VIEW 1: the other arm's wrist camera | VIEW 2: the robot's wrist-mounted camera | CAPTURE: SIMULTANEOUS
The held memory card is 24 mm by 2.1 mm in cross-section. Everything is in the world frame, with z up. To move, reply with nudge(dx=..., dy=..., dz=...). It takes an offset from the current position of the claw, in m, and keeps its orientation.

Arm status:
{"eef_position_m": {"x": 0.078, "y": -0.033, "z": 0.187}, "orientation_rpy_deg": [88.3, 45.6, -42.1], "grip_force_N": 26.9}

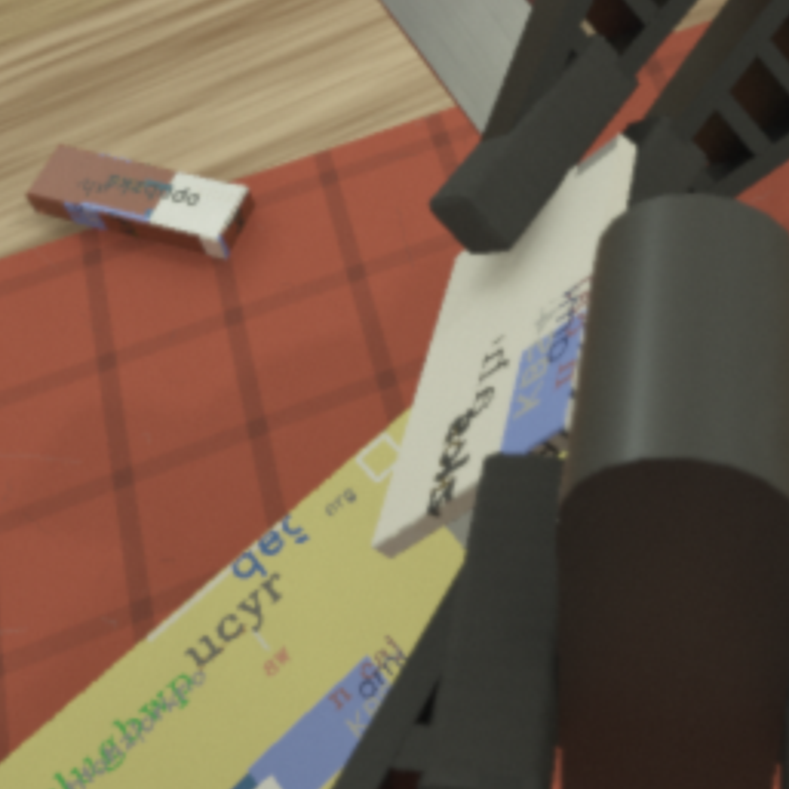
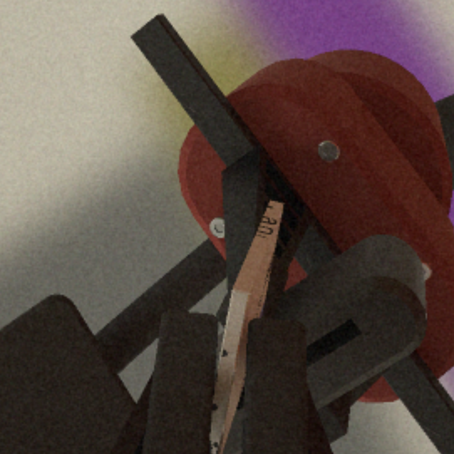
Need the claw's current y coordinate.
-0.033 m
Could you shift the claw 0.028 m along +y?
nudge(dx=0.000, dy=0.028, dz=0.000)
